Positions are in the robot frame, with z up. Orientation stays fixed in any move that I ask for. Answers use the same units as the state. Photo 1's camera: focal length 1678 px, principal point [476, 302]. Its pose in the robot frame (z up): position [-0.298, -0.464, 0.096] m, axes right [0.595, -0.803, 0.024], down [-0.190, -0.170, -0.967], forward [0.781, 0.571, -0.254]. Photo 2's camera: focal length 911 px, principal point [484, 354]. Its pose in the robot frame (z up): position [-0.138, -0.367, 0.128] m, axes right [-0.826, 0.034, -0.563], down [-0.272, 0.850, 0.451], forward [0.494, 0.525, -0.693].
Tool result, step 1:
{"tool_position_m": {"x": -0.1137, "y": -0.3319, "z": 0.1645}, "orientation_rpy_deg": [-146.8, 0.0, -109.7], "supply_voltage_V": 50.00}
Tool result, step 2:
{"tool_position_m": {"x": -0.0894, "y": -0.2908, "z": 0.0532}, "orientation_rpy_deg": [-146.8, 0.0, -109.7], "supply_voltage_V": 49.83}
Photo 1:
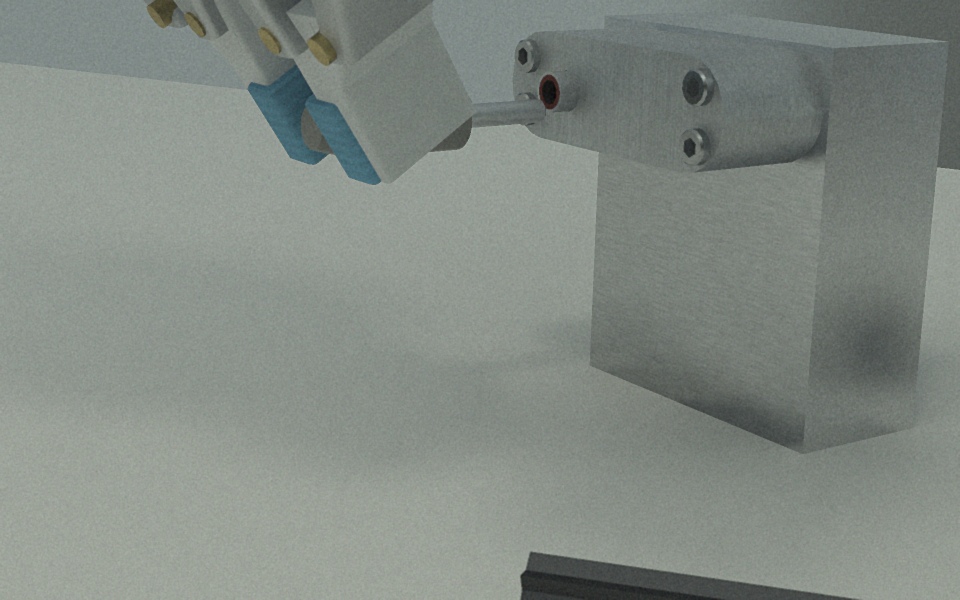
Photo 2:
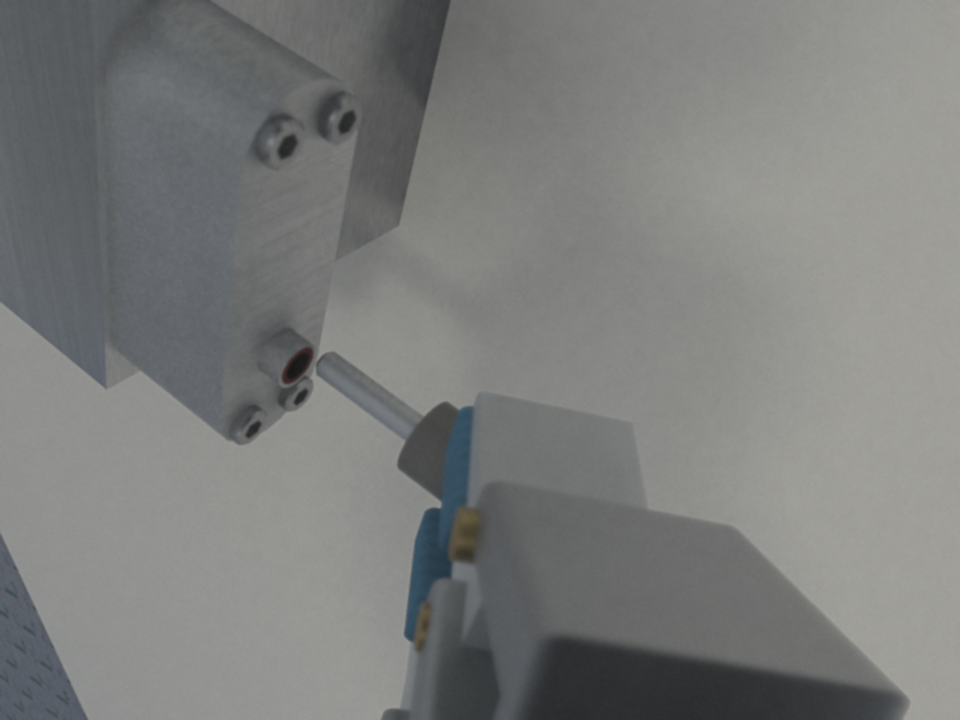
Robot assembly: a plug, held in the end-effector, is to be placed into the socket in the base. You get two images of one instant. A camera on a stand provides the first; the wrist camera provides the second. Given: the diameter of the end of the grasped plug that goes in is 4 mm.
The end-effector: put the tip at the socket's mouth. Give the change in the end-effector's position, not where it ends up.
{"x": 0.0016, "y": -0.0004, "z": 0.0031}
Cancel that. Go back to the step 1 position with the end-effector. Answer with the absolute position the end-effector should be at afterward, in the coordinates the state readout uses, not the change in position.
{"x": -0.1137, "y": -0.3319, "z": 0.1645}
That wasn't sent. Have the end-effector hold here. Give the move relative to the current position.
{"x": 0.0000, "y": 0.0000, "z": 0.0000}
